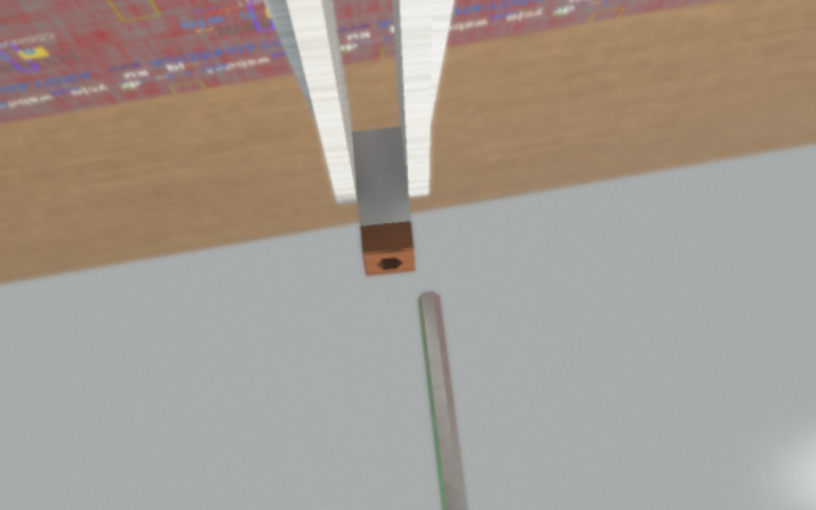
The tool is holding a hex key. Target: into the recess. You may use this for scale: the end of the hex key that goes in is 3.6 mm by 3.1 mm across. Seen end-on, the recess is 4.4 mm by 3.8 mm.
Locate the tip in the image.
(428, 296)
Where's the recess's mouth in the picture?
(389, 263)
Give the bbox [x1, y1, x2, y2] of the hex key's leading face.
[417, 290, 439, 302]
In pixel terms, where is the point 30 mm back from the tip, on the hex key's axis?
(451, 480)
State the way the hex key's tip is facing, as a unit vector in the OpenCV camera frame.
[-0.08, -0.85, 0.52]
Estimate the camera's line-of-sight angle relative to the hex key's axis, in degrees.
56.4 degrees
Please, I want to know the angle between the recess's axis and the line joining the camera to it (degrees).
60.7 degrees
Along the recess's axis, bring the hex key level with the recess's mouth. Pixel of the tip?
(422, 246)
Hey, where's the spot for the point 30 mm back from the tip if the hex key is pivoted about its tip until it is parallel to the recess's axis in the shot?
(450, 488)
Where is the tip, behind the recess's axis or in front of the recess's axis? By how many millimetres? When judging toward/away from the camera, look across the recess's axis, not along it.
In front, 4.4 mm
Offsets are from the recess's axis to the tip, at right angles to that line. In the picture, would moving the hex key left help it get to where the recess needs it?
Yes
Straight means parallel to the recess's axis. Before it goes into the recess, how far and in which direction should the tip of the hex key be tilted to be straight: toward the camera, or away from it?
6.6° toward the camera
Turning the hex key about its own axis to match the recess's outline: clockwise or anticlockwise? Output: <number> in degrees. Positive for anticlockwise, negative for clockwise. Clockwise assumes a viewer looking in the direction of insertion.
-8.8
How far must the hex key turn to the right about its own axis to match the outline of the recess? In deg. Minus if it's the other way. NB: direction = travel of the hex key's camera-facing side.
8.8
